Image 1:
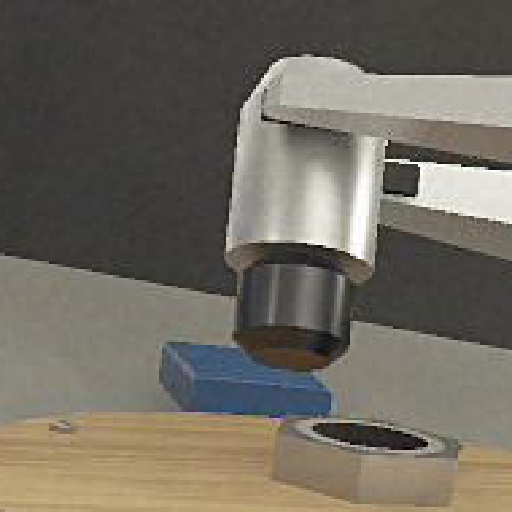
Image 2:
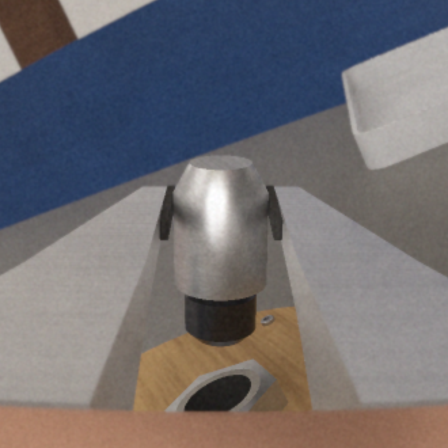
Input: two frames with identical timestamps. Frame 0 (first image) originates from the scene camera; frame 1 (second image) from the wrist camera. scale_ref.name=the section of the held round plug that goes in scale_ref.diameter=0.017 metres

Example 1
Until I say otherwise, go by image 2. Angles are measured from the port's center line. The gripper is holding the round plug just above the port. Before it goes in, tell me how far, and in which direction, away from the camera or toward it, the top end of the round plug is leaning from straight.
6.9 degrees, toward the camera
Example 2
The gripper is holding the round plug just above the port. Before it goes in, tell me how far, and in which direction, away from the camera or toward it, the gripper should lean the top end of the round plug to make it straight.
6.9 degrees, away from the camera
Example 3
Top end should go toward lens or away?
away
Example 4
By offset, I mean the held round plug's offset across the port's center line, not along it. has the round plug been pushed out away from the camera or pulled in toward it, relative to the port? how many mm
pushed out away from the camera, 11.2 mm
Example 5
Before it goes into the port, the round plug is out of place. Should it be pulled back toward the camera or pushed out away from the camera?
Pulled back
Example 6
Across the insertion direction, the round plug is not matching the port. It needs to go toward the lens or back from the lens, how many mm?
Toward the lens, 11.2 mm.
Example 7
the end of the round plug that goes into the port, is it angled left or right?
left
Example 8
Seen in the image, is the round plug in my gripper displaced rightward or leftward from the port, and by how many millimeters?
Rightward, 7.5 mm
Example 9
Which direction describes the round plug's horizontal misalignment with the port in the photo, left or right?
Right
